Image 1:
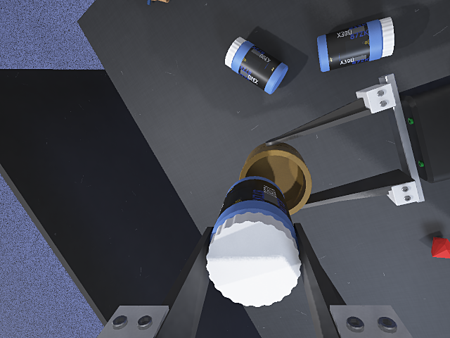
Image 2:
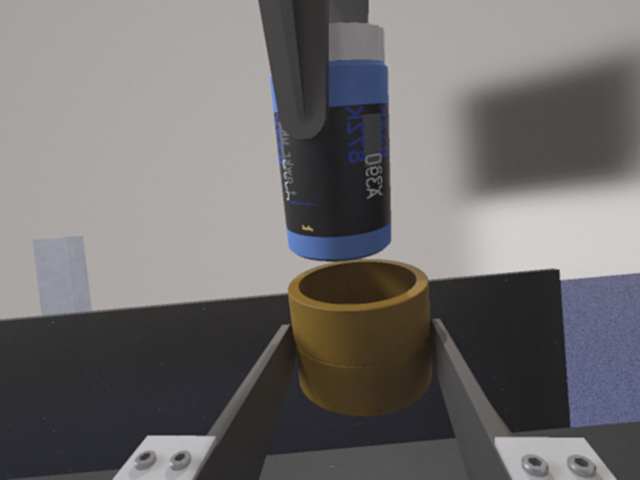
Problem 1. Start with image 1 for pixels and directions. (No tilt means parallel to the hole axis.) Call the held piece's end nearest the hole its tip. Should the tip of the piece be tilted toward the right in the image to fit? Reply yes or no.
yes
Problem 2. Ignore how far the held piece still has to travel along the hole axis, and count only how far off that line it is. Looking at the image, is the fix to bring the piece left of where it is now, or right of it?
The fix is to bring it right.
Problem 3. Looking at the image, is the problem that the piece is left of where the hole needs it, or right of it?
It's left of it.
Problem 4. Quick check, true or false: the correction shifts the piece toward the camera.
True
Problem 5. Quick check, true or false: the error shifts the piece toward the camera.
False
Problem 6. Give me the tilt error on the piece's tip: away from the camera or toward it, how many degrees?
Away from the camera, 3.0°
